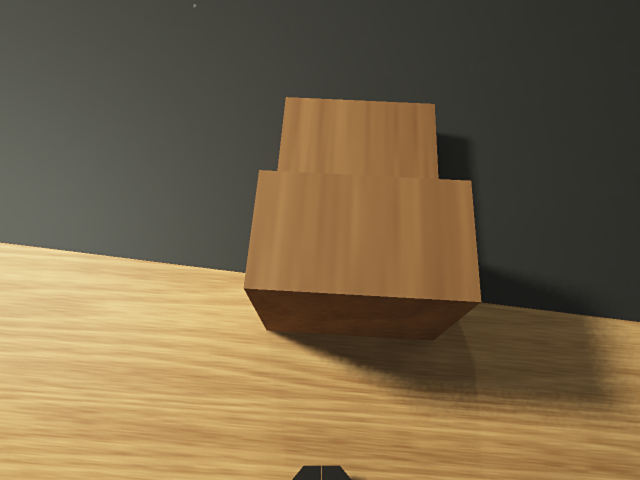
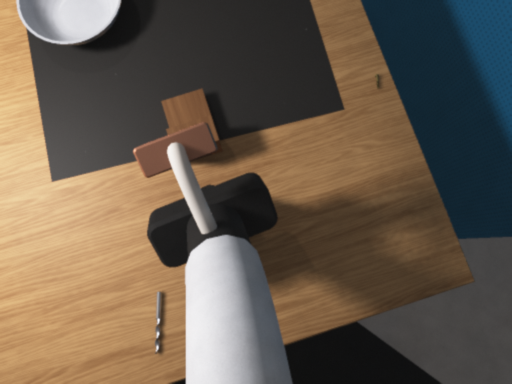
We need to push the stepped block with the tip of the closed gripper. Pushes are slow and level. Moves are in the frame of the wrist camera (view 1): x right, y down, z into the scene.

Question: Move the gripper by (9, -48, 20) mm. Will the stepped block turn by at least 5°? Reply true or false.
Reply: false

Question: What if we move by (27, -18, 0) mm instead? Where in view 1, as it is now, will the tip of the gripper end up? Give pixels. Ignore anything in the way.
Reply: (418, 408)
